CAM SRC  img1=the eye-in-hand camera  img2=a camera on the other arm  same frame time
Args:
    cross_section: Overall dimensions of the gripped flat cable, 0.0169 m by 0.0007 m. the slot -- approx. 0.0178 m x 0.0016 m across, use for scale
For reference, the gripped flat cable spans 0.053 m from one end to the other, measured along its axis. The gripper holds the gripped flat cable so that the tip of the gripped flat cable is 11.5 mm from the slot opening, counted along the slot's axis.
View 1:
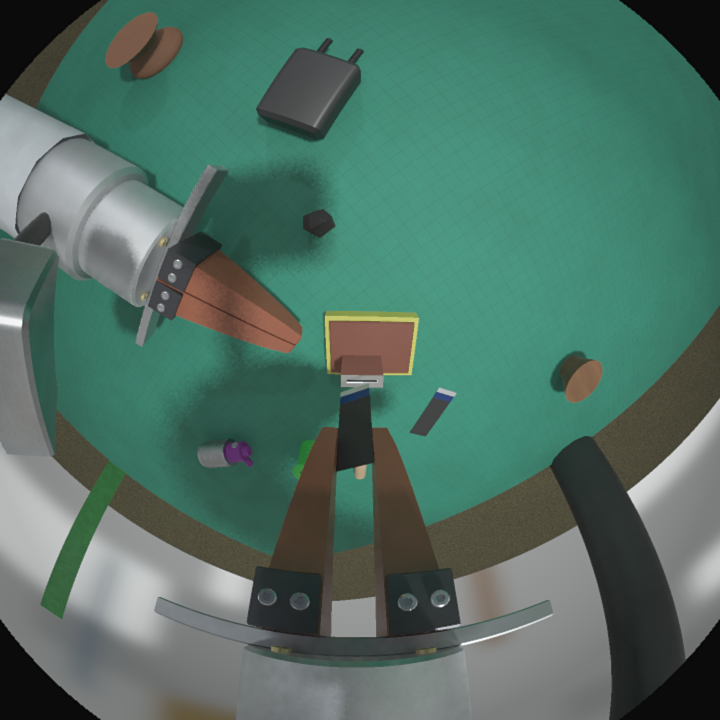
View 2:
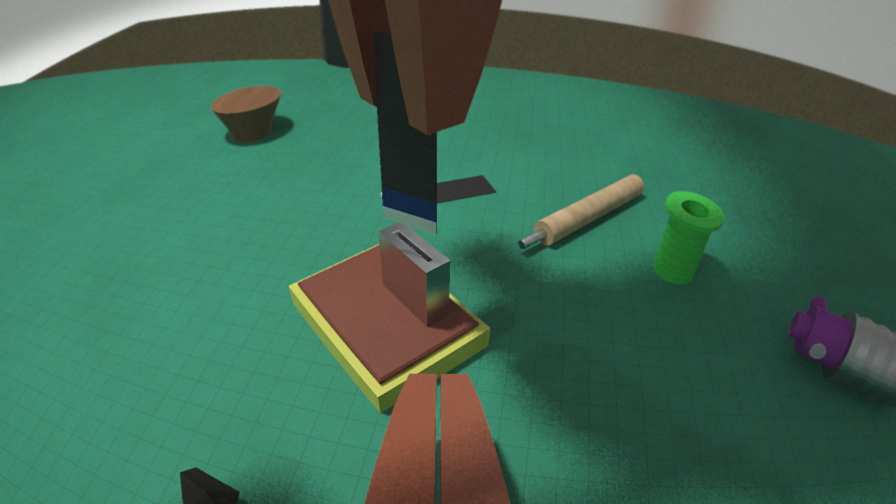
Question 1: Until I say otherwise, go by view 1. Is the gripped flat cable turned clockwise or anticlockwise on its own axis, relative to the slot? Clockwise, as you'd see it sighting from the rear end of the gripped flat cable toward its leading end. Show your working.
Across its leading end, its midline runs from [341, 392] to [369, 383]
Matched to the slot, that would run from [339, 388] to [370, 388]
So it's rolled about 24° anticlockwise
So: anticlockwise

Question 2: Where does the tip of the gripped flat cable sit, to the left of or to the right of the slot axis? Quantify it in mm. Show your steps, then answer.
Leading end at [355, 388], slot at [362, 381]
Gap along the axis ≈ 11.5 mm
Pushed straight in, it lands at [355, 376]
Its miss has a component of 6.9 px to the left
Scale that way ≈ 1.71 px/mm
Offset = 6.9 / 1.71 = 4.0 mm
So: left, 4.0 mm

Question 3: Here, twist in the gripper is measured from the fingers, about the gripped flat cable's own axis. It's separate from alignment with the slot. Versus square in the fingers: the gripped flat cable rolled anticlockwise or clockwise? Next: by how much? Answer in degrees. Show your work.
Across its leading end, its midline runs from [341, 392] to [369, 383]
Square in the fingers, that would run from [339, 388] to [370, 388]
So it's rolled about 24° anticlockwise
So: anticlockwise, 24°

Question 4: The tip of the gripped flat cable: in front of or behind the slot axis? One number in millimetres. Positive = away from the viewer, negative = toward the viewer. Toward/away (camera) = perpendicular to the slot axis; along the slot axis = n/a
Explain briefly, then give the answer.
View 1: leading end at [355, 388], slot at [362, 381]
View 2: leading end at [409, 225], slot at [412, 245]
Let g be the gap along the axis, d the offset away from view 1's camera, and s the offset to the right in view 1
s ≈ -4.0 mm
In view 1 it looks 3.6 mm out along the axis: 0.59 g + 0.81 d + 0.02 s = 3.6
In view 2 it looks -0.7 mm across the axis (right is positive): 0.81 d - 0.59 s = -0.7
Solving: g = 11.4 mm, d = -3.8 mm
So: -3.8
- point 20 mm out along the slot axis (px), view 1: [362, 403]
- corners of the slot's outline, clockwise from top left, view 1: [347, 380], [377, 380], [377, 382], [347, 382]
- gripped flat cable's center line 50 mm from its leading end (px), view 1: [354, 461]
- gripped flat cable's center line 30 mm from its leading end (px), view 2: [406, 126]
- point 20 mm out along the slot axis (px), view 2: [410, 188]
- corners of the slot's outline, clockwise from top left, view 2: [393, 232], [398, 230], [433, 259], [428, 261]
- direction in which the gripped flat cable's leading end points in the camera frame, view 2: [-0.02, 0.78, 0.63]
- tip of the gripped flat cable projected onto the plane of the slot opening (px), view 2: [410, 256]

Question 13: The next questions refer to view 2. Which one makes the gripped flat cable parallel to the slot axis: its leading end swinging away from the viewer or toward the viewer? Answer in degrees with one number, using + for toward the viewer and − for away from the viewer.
0
